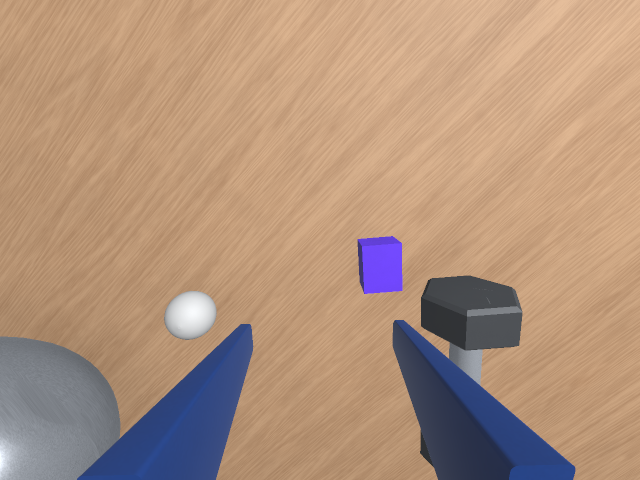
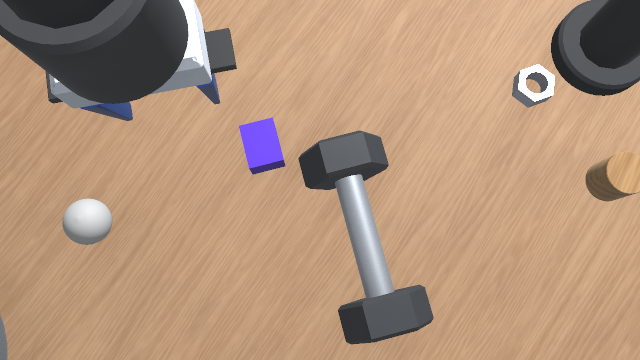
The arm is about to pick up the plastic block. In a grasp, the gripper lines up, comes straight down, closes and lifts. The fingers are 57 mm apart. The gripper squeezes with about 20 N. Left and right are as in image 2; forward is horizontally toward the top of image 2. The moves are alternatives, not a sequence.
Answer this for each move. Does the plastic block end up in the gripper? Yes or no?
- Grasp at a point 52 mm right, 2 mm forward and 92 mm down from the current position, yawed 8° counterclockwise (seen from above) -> No
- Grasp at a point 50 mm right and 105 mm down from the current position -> Yes
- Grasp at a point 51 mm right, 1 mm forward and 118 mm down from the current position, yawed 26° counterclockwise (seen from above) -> Yes
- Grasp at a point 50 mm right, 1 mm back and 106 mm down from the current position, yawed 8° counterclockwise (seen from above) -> Yes
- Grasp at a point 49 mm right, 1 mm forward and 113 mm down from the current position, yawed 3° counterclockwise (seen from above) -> Yes
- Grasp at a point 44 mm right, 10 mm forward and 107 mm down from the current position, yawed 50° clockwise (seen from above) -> No
